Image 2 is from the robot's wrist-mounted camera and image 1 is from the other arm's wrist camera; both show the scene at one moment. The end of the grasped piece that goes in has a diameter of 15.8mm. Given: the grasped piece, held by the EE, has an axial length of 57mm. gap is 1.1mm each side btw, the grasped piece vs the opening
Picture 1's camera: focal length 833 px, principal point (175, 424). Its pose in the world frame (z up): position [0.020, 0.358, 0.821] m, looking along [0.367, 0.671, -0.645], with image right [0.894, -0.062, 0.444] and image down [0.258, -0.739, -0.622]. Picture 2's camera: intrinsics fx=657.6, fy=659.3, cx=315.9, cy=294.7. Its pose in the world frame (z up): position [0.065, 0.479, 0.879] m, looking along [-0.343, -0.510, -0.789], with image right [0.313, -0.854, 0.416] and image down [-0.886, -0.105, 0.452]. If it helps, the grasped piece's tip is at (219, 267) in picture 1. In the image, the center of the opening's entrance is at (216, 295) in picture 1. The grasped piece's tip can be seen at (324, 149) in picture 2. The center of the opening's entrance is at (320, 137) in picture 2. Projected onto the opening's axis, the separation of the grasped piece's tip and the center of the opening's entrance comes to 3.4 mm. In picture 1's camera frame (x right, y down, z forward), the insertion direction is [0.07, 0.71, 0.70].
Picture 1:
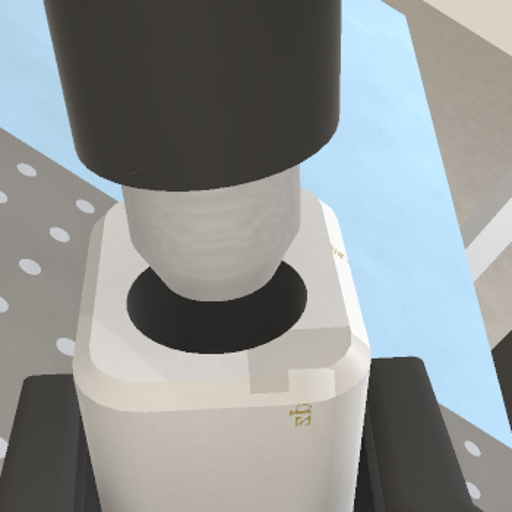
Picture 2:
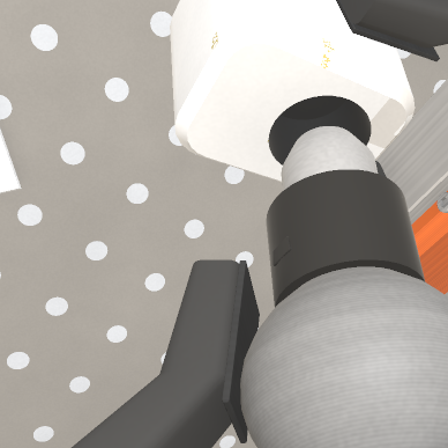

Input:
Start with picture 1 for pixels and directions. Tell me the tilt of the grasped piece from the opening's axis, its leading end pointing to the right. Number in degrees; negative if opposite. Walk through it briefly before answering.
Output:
Leading end at (219, 267)
20 mm back along its center line: (198, 57)
If it were straight, that would be at (209, 56)
The difference has a component of 11.4 px to the left
At about 12.54 px/mm, that's 11.4 / 12.54 = 0.9 mm
Its tail end leans asin(0.9 / 20) = 3° that way, so its leading end points to the right
Answer: +3
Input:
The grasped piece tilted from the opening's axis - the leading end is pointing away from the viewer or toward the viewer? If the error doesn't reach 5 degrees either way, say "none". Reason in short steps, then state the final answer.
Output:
If it were straight, the grasped piece would be seen about 56° from end-on
It's seen about 56° from end-on
Its tail end leans 56 - 56 = 0°
Answer: none
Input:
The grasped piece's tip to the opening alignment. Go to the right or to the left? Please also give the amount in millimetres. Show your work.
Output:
Leading end at (219, 267), opening at (216, 295)
Gap along the axis ≈ 3.4 mm
Pushed straight in, it lands at (220, 296)
Its miss has a component of 4.2 px to the right
Scale that way ≈ 10.06 px/mm
Offset = 4.2 / 10.06 = 0.4 mm
Answer: 0.4 mm left
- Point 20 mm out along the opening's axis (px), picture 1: (206, 98)
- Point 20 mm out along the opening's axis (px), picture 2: (339, 227)
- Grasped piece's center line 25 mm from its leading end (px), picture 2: (345, 273)
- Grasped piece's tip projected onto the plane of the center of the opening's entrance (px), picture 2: (321, 135)
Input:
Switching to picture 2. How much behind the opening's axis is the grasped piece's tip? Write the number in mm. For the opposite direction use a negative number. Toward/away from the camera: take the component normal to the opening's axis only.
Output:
-0.3
